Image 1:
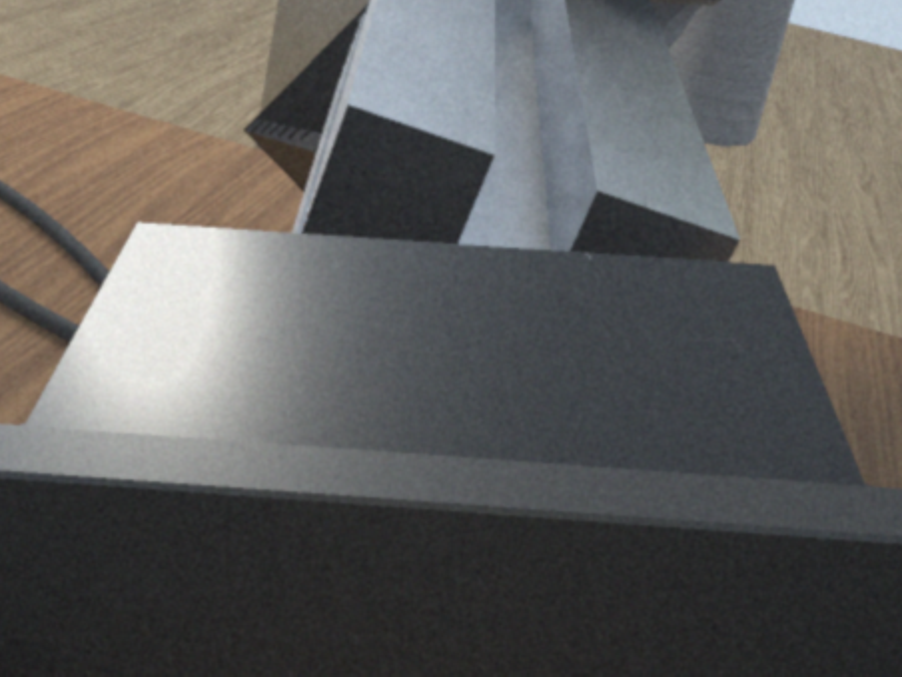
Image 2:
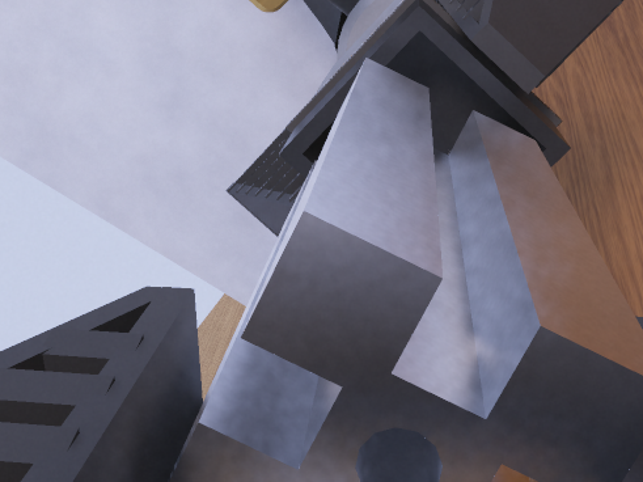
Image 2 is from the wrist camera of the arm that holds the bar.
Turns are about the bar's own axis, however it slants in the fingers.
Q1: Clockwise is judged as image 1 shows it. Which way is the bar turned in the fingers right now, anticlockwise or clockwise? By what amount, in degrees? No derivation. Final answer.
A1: Anticlockwise, 24°

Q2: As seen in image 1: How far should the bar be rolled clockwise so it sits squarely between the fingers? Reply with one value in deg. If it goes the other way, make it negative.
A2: 24

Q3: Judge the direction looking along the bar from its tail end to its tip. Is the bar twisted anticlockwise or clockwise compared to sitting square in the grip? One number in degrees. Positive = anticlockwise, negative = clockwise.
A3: -24
